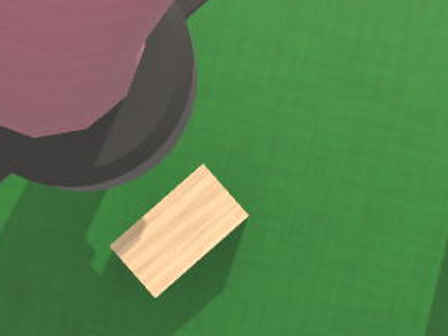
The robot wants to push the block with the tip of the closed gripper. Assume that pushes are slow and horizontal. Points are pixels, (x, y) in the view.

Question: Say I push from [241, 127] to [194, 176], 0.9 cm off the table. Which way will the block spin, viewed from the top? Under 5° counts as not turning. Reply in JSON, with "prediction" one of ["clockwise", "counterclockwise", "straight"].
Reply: {"prediction": "counterclockwise"}
